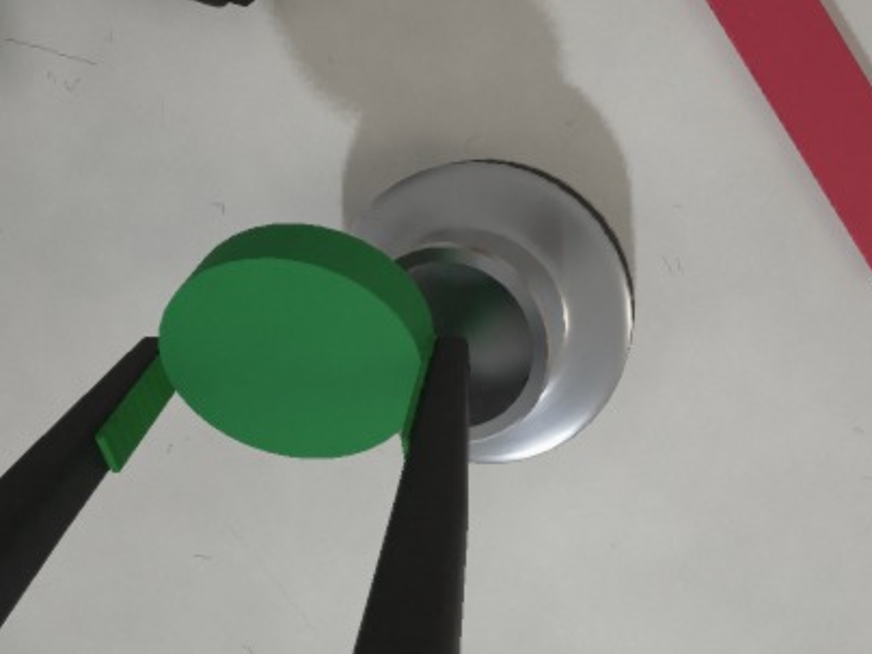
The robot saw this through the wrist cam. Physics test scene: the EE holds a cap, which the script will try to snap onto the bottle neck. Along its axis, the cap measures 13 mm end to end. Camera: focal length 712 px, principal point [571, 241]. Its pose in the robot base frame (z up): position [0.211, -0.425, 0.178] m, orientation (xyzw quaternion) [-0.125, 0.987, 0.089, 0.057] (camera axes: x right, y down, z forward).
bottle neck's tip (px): [448, 346]
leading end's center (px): [314, 326]
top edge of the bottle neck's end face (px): [445, 246]
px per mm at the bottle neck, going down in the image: 4.6
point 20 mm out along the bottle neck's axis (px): [415, 380]
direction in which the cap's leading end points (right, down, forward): [0.00, -0.51, 0.86]
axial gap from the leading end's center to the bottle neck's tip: 9.2 mm
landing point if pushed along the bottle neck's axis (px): [335, 314]
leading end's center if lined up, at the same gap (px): [434, 361]
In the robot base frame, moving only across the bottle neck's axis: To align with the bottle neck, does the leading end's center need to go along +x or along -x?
-x
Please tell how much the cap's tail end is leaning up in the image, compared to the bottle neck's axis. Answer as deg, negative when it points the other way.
-21
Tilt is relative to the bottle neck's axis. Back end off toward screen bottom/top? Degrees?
Toward screen bottom, 21°
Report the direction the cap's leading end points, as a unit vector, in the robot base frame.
[0.21, -0.32, -0.92]
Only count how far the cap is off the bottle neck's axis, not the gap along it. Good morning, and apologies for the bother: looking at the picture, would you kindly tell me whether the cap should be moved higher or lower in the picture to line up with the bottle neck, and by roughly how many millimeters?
Lower, by 6.1 mm
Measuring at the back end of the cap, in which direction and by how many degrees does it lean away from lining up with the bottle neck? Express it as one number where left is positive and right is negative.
-7°
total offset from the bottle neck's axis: 25.5 mm
